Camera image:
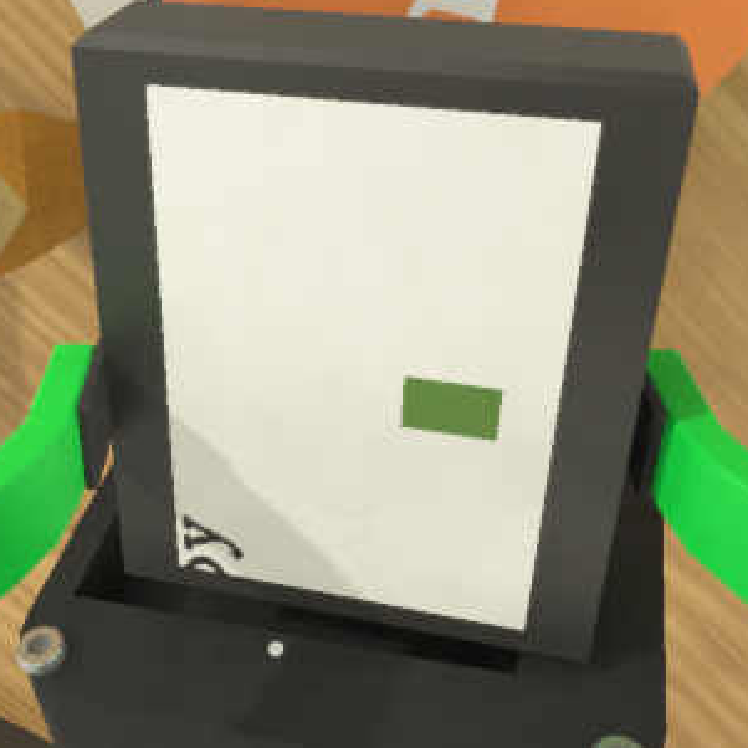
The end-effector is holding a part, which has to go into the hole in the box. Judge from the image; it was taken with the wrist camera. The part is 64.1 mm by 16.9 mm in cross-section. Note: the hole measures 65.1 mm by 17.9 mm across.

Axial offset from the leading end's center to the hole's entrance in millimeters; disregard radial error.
2.9 mm
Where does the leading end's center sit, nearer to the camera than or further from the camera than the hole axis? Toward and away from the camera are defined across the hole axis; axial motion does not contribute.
nearer
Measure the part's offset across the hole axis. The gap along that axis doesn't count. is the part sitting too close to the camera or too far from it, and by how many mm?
too close to the camera, 2.8 mm
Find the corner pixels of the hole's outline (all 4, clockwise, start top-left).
(119, 507), (529, 570), (517, 675), (73, 595)
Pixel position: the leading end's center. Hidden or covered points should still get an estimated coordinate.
(356, 579)
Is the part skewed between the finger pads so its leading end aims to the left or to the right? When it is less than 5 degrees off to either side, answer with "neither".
neither
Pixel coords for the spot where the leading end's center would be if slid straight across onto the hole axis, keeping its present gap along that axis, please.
(296, 570)
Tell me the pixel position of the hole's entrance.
(298, 582)
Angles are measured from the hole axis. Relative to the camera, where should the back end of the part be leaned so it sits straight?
Toward the camera
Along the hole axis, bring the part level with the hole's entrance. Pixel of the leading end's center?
(357, 592)
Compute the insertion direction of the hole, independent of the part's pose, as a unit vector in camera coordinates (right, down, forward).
[0.09, 0.82, 0.57]
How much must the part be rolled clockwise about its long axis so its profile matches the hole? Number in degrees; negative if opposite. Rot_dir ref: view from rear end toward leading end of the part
1
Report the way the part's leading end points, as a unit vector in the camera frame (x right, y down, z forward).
[0.00, 0.87, 0.49]
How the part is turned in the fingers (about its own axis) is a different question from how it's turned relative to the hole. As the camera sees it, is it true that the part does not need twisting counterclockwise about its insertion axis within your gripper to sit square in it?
No
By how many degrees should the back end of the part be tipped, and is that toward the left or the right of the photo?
5°, toward the left.
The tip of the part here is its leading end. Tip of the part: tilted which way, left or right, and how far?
5° to the left
